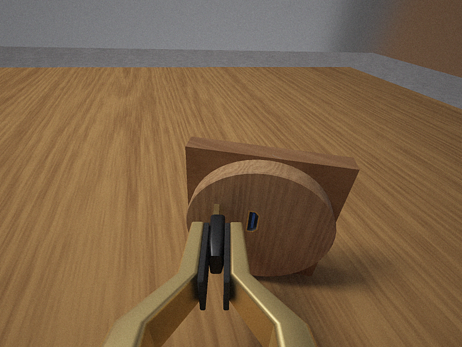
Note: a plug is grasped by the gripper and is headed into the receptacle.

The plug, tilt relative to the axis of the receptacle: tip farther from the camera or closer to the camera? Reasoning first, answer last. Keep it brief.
If it were straight, the plug would be seen about 46° from end-on
It's seen about 42° from end-on
Its tail end leans 46 - 42 = 4° closer to the camera, so its tip points farther from the camera
Answer: farther

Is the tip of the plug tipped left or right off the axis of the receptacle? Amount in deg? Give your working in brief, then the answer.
Tip at (218, 214)
30 mm back along its center line: (215, 262)
If it were straight, that would be at (205, 263)
The difference has a component of 10.2 px right
At about 2.36 px/mm, that's 10.2 / 2.36 = 4.3 mm
Its tail end leans asin(4.3 / 30) = 8° that way, so its tip points left
Answer: 8° left

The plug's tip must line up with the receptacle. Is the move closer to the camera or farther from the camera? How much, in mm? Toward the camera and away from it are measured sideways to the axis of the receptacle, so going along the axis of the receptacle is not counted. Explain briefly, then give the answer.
Tip at (218, 214), receptacle at (252, 222)
Gap along the axis ≈ 3.3 mm
Pushed straight in, it lands at (219, 209)
Its miss has a component of 6.0 px closer to the camera
Scale that way ≈ 1.33 px/mm
Offset = 6.0 / 1.33 = 4.5 mm
Answer: 4.5 mm farther

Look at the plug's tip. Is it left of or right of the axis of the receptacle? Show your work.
Tip at (218, 214), receptacle at (252, 222)
Gap along the axis ≈ 3.3 mm
Pushed straight in, it lands at (219, 209)
Its miss has a component of 34.6 px left
Scale that way ≈ 1.87 px/mm
Offset = 34.6 / 1.87 = 18.5 mm
Answer: left

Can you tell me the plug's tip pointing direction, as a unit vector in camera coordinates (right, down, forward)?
[0.00, -0.55, 0.84]
